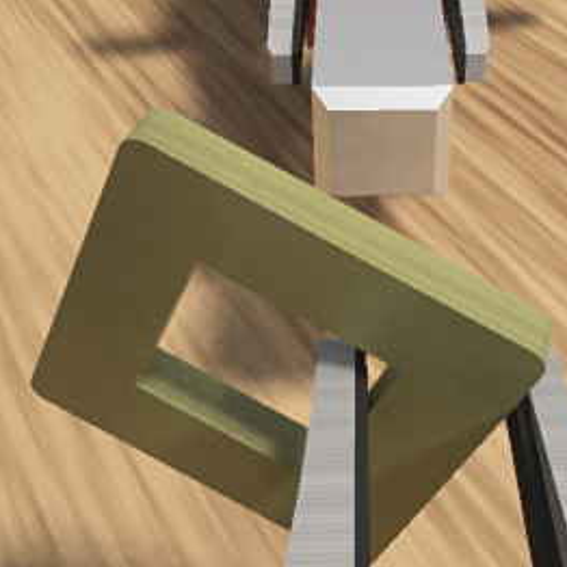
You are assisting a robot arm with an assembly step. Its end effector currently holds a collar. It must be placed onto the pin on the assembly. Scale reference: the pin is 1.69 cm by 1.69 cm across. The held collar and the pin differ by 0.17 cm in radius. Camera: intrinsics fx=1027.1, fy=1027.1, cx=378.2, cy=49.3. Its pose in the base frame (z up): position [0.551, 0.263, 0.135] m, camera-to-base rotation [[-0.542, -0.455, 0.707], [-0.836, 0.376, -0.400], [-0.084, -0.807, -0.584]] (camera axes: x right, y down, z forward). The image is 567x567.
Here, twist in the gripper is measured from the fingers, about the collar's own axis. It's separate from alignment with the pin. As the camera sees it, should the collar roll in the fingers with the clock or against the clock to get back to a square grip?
against the clock
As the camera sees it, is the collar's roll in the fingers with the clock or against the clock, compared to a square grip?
with the clock
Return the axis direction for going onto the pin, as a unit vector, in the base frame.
[0.85, -0.52, -0.07]
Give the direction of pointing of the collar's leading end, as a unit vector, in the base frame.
[0.66, -0.74, -0.09]
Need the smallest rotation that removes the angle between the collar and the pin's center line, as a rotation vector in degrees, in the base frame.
[0, -2, 17]
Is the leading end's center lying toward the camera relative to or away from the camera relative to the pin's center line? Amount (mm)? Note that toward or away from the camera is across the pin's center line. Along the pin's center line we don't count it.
toward, 0.5 mm
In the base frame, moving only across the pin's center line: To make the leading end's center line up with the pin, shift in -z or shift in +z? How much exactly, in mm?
-z, 1.9 mm
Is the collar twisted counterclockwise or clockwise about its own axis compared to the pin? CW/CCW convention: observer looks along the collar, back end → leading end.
clockwise
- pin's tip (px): [382, 153]
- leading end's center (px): [278, 338]
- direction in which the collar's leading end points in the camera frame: [0.27, -0.51, 0.82]
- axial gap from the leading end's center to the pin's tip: 30.1 mm
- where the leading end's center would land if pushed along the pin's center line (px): [294, 148]
